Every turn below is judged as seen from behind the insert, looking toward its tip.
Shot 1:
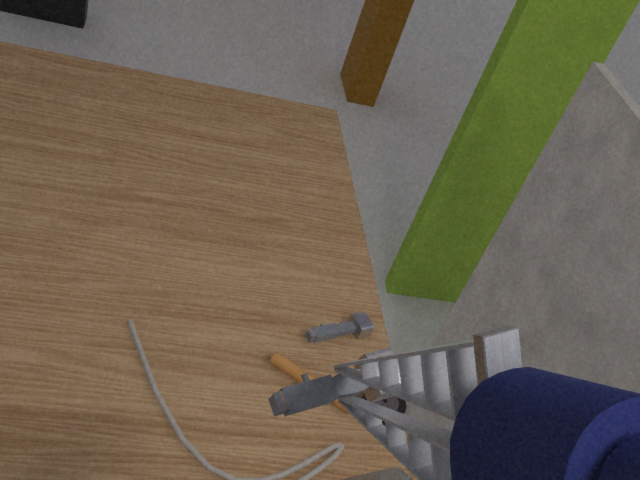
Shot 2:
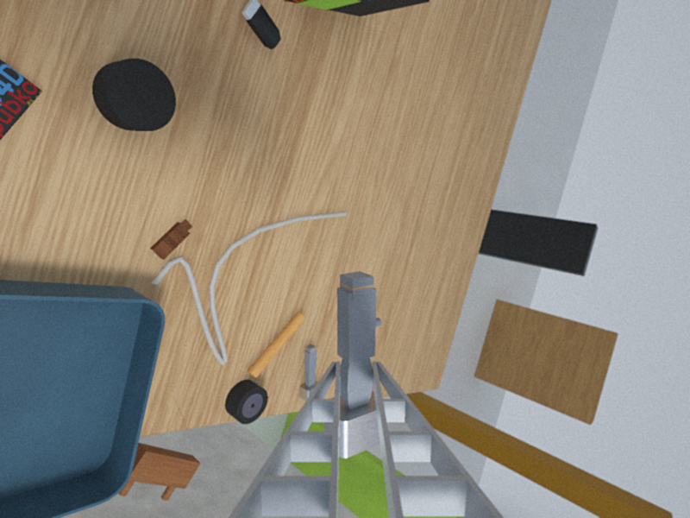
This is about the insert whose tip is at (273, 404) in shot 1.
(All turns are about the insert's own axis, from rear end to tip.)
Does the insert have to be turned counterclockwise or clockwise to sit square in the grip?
counterclockwise
